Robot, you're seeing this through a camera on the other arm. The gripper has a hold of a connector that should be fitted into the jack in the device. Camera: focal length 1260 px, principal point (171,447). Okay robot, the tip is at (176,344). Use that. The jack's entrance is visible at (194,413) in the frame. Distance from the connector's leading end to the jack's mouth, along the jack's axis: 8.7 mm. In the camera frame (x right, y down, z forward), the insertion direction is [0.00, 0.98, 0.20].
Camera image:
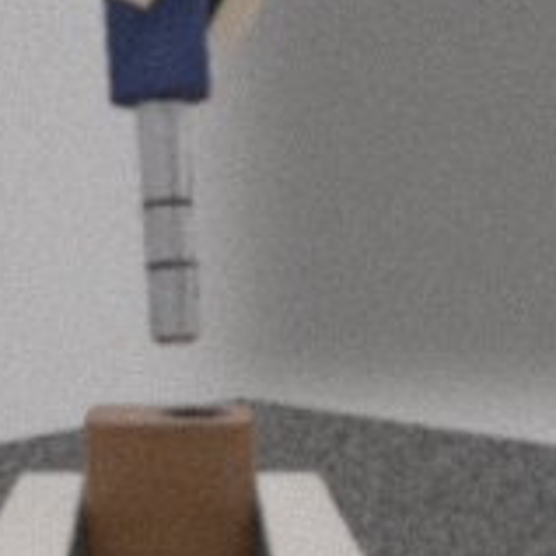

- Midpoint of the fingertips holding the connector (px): (150,4)
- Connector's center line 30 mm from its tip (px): (160,99)
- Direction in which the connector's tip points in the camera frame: [0.07, 1.00, 0.04]
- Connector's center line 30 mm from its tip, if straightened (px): (176,92)

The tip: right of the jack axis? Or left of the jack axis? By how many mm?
Left, 2 mm

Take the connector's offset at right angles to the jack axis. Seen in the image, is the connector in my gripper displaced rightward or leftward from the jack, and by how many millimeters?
Leftward, 2 mm

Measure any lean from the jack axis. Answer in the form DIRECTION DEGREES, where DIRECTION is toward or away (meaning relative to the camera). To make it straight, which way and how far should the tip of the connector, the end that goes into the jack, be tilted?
away 9

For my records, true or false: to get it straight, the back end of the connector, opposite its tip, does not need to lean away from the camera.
True

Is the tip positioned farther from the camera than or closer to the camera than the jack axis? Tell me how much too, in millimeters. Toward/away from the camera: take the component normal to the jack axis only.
Hard to tell from this view: probably between 4 mm closer and 7 mm farther. A closer look or another angle would help.

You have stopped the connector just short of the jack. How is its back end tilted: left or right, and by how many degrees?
Left, 4°

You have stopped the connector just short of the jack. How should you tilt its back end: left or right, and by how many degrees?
Right, 4°
